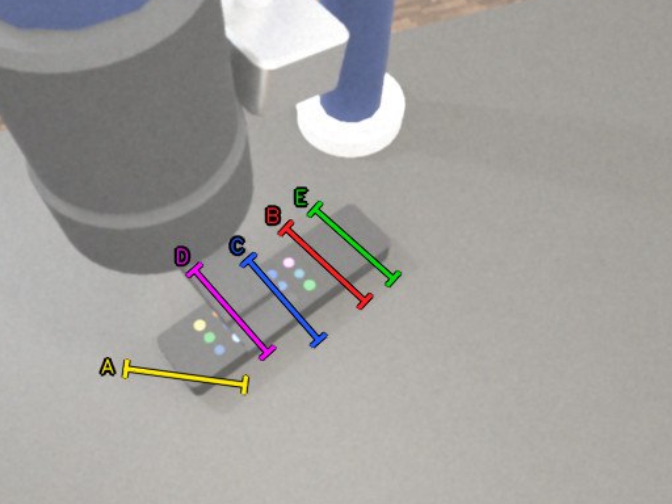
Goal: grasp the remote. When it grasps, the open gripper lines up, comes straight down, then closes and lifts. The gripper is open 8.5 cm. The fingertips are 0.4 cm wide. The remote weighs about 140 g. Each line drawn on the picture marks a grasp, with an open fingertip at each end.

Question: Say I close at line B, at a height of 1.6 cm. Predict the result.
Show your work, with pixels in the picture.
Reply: Open fingertips: (285, 228) and (365, 301)
Way in: clear.
The fingers overlap it by 0.4 cm from their tips.
Width at the pads: 4.8 cm
Once gripped, the pads press on it about 5° from head-on.
Weight: about 140 g
Center of mass: (278, 295), 4.1 cm horizontally from the middle of where it's gripped
The pads can hold that.
Answer: It's held firmly, and lifts cleanly.
